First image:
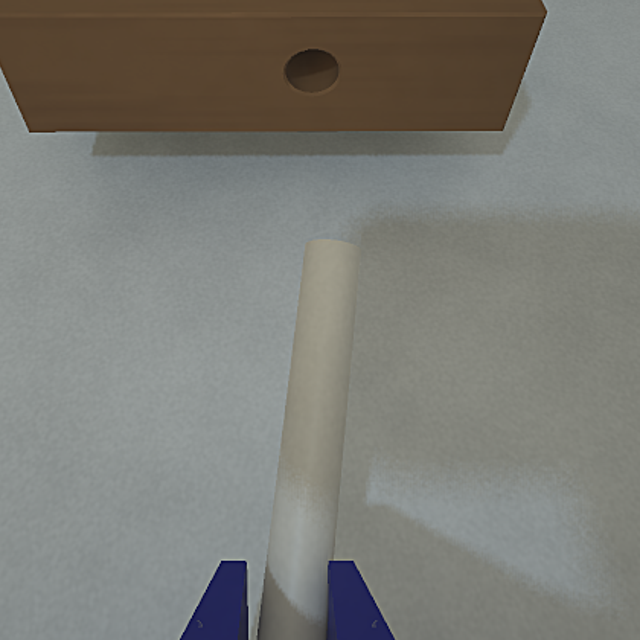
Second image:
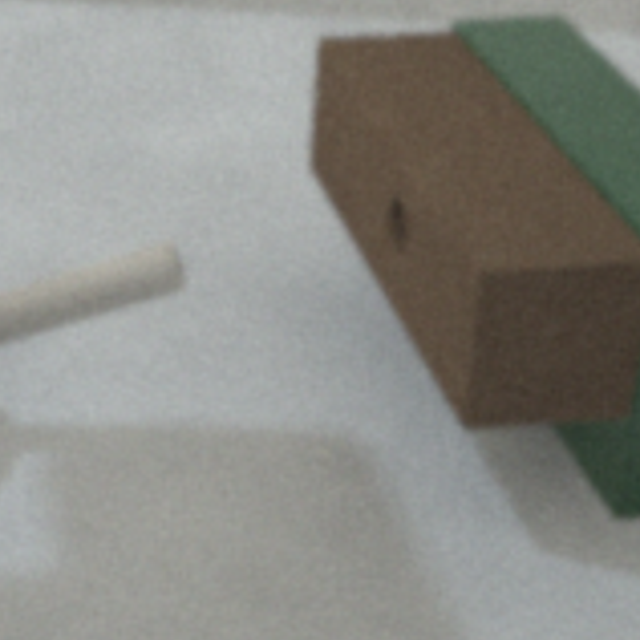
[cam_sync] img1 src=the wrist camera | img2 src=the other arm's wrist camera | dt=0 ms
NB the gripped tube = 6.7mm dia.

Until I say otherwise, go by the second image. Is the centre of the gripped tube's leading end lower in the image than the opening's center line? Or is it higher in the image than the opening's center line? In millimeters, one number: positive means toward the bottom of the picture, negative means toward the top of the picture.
3.0
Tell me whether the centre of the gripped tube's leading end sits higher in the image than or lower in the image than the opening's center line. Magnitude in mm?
lower, 3.0 mm
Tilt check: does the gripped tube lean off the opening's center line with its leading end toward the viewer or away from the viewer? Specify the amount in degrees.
toward, 16°
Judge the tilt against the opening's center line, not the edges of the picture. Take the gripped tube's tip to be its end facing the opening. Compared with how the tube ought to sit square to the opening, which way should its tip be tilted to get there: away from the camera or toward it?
Away from the camera
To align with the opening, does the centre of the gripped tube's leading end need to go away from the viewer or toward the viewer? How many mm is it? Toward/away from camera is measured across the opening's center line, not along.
away, 0.3 mm
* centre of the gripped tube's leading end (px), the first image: (333, 248)
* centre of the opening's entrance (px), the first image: (312, 73)
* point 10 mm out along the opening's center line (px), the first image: (314, 120)
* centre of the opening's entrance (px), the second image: (396, 228)
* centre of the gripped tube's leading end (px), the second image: (179, 265)
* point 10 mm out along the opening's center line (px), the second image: (323, 232)
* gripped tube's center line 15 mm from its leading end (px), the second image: (70, 297)
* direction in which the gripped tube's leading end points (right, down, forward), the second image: [0.95, -0.28, -0.16]
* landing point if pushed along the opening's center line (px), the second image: (398, 250)
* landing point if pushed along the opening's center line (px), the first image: (322, 87)
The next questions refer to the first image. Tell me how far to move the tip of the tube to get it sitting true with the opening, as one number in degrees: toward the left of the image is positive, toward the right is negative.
9°
